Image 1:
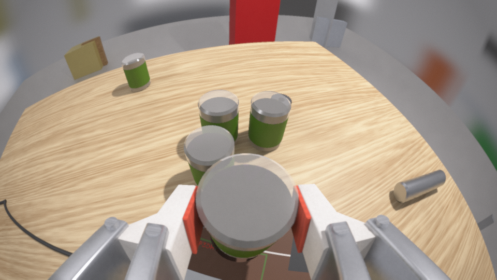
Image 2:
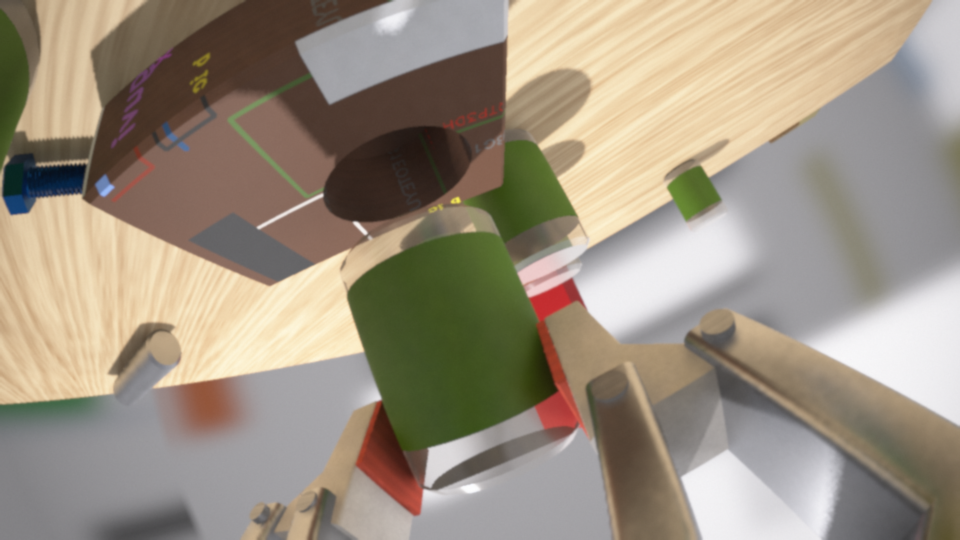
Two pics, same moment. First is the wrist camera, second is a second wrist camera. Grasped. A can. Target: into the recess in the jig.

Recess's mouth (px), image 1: [239, 234]
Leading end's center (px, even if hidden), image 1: [243, 228]
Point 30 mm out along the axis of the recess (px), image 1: [240, 221]
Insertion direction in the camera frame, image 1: [-0.06, 0.65, 0.76]
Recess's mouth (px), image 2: [399, 180]
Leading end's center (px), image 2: [414, 244]
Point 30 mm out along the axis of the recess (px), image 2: [444, 294]
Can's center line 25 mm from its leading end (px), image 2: [456, 349]
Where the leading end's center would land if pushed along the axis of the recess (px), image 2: [392, 184]
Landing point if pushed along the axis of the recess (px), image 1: [242, 234]

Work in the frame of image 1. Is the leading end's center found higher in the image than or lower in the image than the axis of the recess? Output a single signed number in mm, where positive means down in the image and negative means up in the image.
0.0

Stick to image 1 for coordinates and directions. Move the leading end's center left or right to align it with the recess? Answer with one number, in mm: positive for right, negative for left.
-2.0

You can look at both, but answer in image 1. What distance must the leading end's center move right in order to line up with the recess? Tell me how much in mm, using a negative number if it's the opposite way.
-2.0

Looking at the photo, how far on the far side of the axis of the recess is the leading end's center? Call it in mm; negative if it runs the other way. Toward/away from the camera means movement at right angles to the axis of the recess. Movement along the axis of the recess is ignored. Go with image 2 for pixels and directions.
+0.6
